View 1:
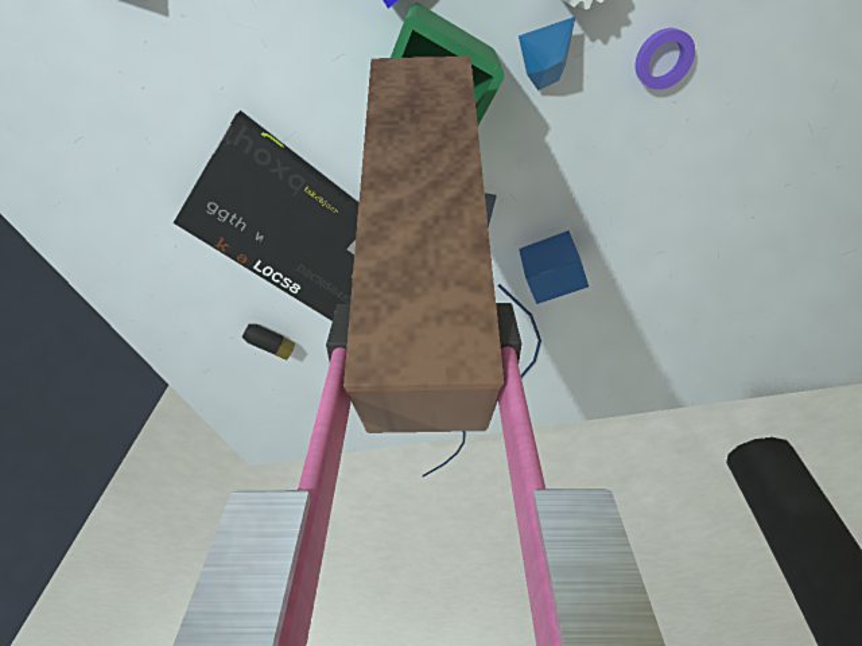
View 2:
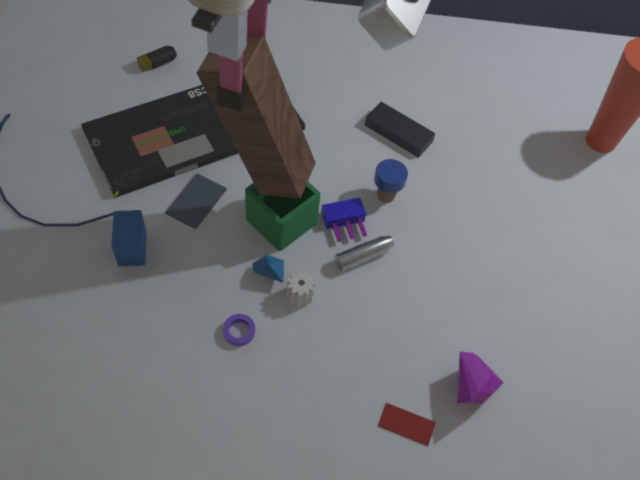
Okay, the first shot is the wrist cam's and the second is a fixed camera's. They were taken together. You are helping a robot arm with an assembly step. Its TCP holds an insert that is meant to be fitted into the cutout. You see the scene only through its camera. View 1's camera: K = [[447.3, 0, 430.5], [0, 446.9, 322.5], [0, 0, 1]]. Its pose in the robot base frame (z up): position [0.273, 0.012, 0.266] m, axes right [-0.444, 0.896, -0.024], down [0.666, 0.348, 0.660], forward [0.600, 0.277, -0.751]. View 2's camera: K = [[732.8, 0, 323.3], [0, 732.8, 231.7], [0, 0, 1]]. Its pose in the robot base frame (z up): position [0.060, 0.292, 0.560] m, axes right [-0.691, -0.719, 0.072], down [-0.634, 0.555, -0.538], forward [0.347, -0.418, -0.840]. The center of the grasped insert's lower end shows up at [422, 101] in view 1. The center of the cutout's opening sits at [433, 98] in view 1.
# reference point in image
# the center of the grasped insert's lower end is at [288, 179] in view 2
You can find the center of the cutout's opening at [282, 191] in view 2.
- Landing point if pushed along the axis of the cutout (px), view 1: [423, 92]
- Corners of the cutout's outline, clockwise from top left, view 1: [412, 29], [493, 76], [451, 156], [377, 118]
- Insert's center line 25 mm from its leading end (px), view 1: [422, 140]
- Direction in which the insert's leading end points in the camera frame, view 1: [-0.02, -0.87, 0.49]
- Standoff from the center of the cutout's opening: 13.9 mm
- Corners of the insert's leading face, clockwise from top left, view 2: [276, 160], [314, 164], [300, 198], [261, 193]
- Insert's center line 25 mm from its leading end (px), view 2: [279, 159]
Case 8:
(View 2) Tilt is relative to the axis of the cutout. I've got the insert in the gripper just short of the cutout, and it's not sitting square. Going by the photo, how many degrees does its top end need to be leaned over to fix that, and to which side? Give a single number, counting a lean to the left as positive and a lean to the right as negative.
-19.1°
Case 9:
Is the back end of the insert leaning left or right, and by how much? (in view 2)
Left, 19.1°
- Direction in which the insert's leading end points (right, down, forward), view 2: [0.26, 0.58, 0.77]
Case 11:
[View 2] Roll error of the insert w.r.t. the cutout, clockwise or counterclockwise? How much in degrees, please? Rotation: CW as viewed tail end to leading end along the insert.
26.9° counterclockwise
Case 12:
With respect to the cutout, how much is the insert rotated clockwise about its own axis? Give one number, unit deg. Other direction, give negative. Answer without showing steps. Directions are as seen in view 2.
-26.9
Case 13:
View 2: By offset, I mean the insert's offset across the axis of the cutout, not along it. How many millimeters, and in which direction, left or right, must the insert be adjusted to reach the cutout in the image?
3.8 mm, left
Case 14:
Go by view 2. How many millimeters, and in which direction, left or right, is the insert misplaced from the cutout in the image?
3.8 mm, right
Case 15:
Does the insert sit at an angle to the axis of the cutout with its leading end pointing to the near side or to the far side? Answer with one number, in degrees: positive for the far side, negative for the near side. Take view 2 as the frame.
-4.4
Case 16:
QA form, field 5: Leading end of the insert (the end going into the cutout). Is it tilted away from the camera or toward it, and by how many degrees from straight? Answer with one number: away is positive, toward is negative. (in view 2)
-4.4°
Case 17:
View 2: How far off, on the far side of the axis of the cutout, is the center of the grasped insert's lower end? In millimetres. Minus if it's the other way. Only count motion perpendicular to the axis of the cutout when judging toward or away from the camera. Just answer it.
+3.7
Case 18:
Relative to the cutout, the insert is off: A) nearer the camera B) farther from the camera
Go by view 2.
B
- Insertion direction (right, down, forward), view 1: [0.02, -0.66, 0.75]
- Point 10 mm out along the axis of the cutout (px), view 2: [283, 185]
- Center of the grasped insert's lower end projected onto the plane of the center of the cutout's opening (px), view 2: [287, 188]
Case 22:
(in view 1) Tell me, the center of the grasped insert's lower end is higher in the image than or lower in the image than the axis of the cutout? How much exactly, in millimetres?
2.4 mm higher
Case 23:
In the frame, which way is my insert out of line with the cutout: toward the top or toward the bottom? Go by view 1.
top
